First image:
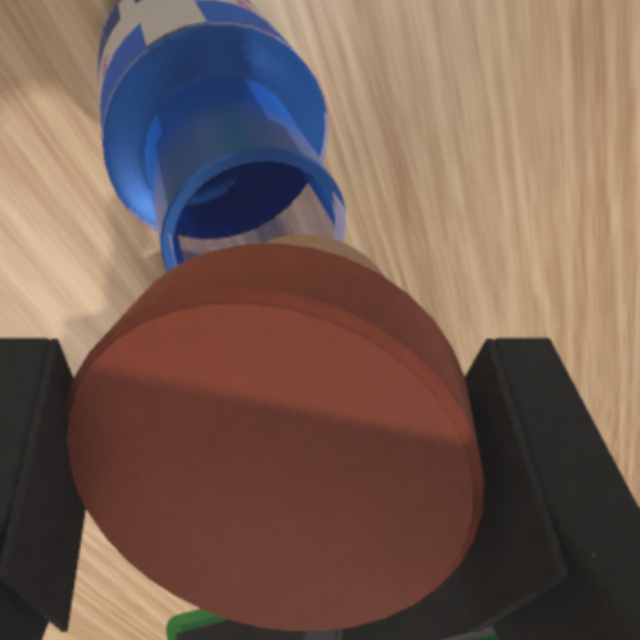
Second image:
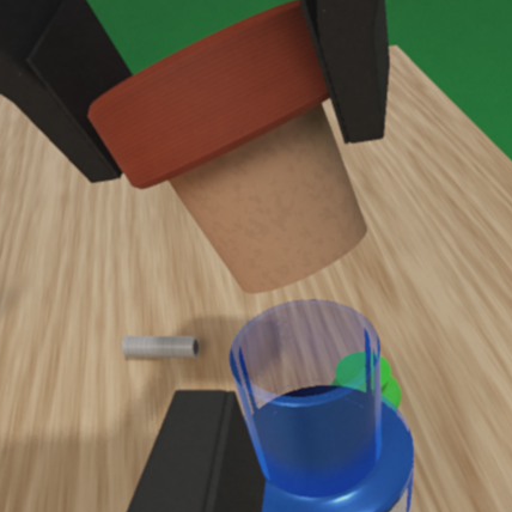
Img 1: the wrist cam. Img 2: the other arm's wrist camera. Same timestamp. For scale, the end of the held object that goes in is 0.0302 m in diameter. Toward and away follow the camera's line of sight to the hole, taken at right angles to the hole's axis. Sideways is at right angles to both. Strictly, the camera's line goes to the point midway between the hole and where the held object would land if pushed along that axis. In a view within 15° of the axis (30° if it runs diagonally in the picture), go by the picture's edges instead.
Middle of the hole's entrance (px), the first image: x=255, y=238
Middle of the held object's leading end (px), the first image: x=305, y=321
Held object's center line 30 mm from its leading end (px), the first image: x=270, y=440
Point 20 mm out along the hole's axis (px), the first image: x=282, y=304
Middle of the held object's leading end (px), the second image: x=303, y=256
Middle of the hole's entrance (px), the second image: x=305, y=346
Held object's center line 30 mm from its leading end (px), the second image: x=225, y=103
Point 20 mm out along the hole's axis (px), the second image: x=294, y=277
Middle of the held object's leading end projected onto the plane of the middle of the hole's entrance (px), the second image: x=315, y=346
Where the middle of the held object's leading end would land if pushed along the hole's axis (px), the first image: x=268, y=235

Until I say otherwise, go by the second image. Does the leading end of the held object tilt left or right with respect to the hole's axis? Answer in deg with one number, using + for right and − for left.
19

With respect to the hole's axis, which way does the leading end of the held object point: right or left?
Right

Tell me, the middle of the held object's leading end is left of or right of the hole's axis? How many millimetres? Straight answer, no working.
Right, 2 mm

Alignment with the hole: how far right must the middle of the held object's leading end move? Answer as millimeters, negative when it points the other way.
-2

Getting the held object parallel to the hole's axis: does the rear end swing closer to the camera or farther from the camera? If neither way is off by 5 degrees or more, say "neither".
Closer

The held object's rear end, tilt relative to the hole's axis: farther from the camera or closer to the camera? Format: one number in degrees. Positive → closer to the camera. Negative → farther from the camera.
-20

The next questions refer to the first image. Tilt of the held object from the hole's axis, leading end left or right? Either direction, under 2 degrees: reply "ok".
Right

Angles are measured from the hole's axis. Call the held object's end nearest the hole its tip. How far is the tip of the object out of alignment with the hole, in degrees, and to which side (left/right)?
18 degrees, right
